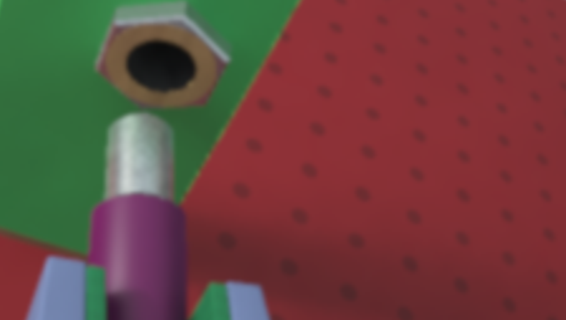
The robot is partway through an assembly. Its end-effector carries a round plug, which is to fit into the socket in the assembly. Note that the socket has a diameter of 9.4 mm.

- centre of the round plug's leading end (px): (140, 126)
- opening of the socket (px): (160, 66)
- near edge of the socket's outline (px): (166, 40)
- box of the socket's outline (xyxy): [125, 39, 196, 92]
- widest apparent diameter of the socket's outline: 72 px
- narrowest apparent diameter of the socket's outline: 53 px
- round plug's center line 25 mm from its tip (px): (136, 300)
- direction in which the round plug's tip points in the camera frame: [0.02, -0.75, 0.66]
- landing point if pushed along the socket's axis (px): (144, 108)
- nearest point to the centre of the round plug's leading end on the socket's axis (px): (157, 84)
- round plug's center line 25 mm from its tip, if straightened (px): (110, 285)

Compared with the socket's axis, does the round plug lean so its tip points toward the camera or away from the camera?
toward

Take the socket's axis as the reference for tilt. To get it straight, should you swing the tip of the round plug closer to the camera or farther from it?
farther

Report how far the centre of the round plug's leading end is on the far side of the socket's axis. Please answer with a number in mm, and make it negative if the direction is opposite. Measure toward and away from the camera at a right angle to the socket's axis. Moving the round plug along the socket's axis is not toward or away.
8.2

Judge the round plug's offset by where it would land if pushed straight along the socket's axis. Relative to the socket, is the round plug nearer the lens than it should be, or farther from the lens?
Farther

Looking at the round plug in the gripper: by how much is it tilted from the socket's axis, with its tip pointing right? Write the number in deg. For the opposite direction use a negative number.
-7.5
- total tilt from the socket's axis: 10.0°
